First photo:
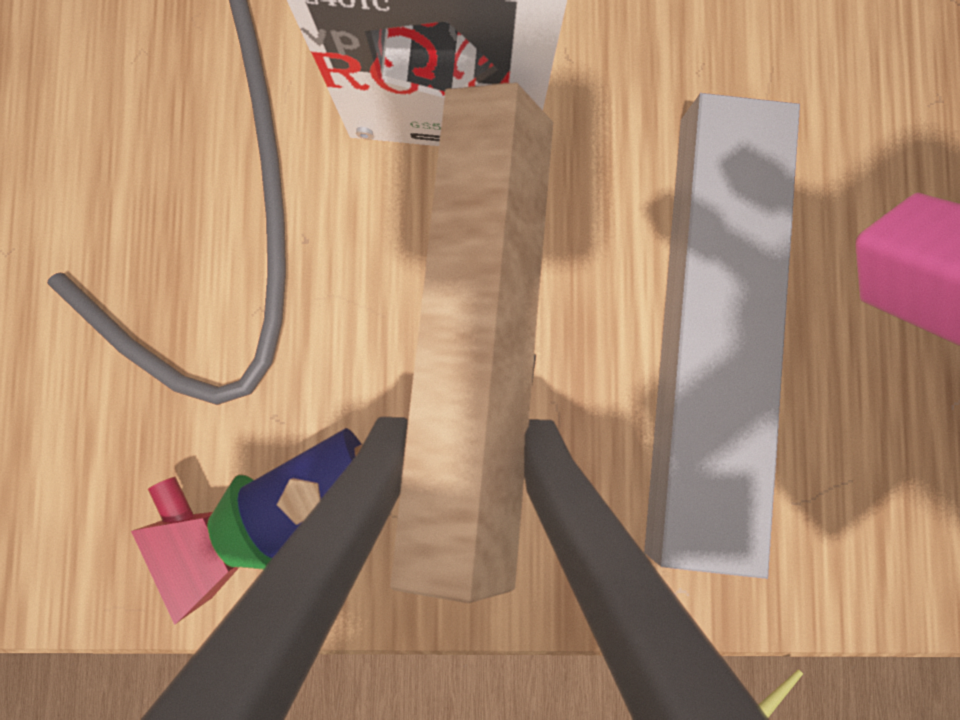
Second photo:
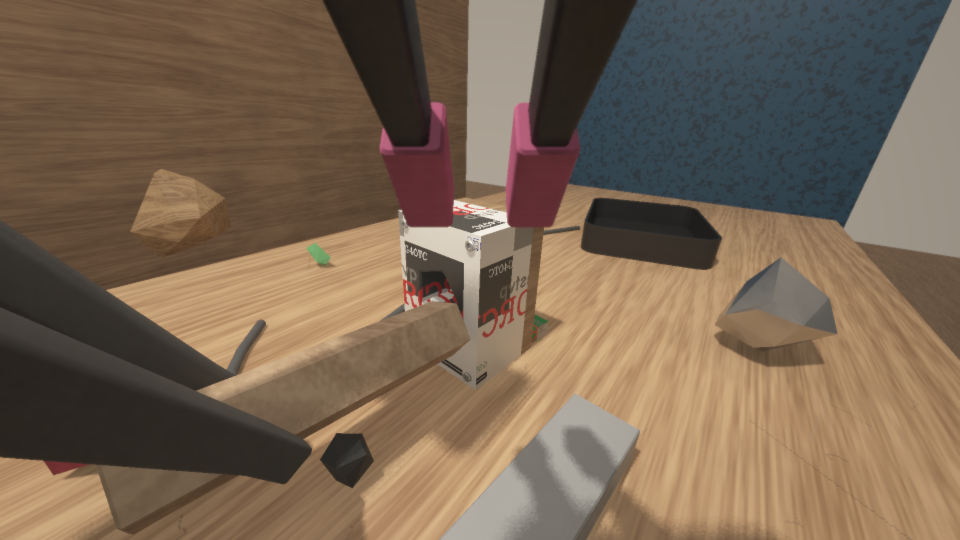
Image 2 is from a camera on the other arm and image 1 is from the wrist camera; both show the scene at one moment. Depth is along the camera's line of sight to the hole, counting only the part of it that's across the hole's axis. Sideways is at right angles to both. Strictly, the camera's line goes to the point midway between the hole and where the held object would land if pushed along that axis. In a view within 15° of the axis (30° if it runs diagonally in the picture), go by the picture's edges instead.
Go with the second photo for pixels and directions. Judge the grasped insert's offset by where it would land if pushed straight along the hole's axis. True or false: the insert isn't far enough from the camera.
True
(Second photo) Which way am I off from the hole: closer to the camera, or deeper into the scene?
Closer to the camera.
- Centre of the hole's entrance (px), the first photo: (428, 62)
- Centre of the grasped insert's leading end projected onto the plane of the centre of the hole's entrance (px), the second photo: (459, 320)
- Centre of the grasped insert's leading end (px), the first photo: (494, 113)
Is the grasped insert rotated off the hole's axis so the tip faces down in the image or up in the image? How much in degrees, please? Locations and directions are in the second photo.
Down, 3°
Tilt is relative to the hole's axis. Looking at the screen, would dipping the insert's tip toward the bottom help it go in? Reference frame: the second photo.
No
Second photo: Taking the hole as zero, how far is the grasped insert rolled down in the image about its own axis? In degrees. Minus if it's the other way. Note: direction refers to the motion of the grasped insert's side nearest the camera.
1
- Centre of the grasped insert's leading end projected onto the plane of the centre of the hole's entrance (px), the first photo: (497, 87)
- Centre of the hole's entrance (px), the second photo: (436, 295)
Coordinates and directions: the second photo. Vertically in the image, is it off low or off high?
Low
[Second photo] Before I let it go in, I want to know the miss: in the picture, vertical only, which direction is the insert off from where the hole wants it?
Down
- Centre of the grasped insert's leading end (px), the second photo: (449, 325)
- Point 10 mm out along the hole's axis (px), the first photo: (424, 103)
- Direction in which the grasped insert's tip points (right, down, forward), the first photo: [0.09, -0.99, 0.14]
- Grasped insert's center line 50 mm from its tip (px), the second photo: (351, 371)
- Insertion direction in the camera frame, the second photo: [0.66, -0.28, 0.69]
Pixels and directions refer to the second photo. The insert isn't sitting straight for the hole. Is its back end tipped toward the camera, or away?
Toward
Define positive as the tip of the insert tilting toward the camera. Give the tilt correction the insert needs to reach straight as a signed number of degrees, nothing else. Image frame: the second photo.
2
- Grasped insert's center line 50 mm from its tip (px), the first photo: (475, 310)
